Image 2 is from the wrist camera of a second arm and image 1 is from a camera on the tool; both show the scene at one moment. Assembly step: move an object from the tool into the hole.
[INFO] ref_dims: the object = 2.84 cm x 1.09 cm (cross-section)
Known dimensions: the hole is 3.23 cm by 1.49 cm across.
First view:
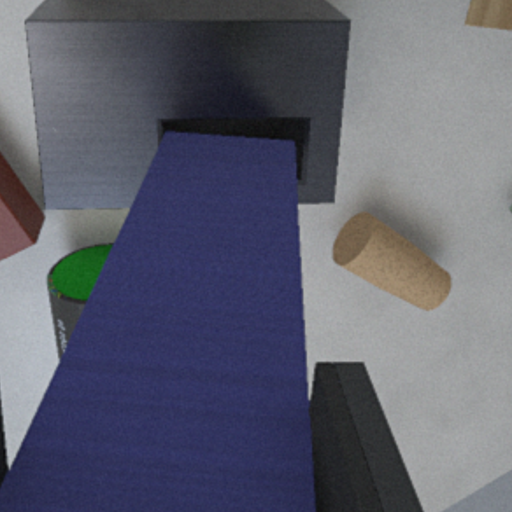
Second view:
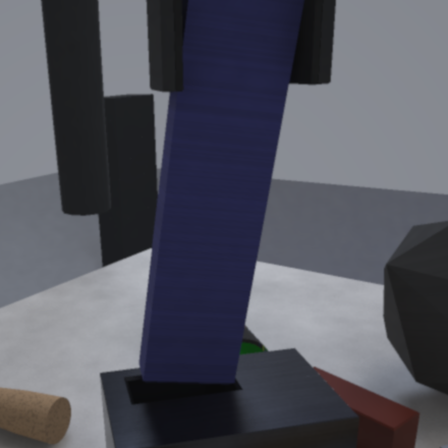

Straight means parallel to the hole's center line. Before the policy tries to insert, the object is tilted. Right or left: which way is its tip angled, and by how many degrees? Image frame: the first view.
Right, 8 degrees

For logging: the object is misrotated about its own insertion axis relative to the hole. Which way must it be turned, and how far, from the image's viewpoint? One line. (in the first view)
counterclockwise 2 degrees

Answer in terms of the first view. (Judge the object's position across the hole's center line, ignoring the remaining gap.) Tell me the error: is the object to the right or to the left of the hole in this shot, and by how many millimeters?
To the left, 1.3 millimeters

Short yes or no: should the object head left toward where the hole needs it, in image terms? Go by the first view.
No

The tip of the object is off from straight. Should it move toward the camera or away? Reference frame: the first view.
toward

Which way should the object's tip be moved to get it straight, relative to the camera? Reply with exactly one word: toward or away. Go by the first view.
toward
